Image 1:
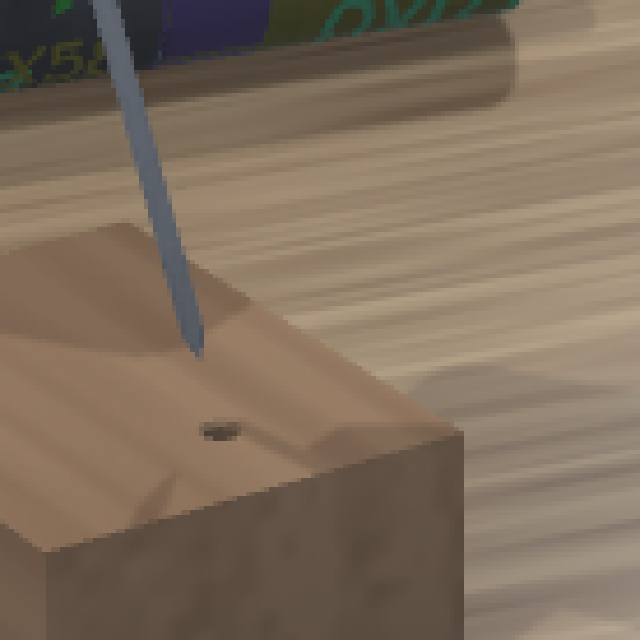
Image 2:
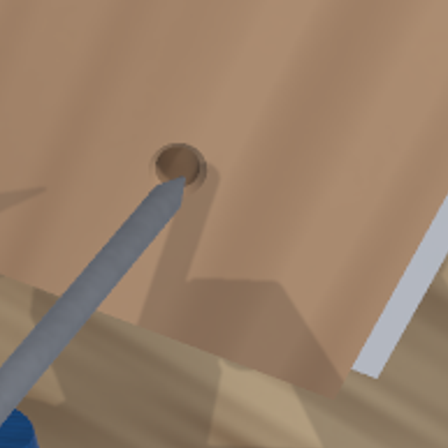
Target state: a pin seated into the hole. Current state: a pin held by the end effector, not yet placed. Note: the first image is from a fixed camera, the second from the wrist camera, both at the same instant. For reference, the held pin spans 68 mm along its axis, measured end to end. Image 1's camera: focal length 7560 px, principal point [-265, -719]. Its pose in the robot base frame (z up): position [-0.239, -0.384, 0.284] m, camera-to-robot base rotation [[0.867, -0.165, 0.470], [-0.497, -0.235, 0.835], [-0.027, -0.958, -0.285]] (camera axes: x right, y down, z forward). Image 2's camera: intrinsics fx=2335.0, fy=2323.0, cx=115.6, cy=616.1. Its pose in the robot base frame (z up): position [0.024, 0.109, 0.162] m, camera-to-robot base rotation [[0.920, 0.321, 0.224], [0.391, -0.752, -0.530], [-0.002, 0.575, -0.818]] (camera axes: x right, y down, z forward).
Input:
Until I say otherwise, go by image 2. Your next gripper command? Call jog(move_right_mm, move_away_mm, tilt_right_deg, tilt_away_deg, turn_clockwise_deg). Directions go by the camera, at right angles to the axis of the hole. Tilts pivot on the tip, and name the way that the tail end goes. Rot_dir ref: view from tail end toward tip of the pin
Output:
jog(-0.3, 1.9, 22, 0, 0)
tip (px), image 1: [199, 358]
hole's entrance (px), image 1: [220, 430]
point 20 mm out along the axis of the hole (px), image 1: [218, 187]
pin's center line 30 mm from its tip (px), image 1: [121, 66]
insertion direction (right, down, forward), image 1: [0.03, 0.96, 0.29]
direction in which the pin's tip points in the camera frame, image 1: [0.23, 0.80, 0.56]
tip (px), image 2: [183, 178]
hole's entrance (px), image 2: [177, 170]
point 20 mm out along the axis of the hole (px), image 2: [185, 331]
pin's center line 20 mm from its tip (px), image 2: [44, 343]
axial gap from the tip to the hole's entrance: 5.4 mm
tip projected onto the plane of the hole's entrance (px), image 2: [181, 139]
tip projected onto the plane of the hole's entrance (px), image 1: [200, 423]
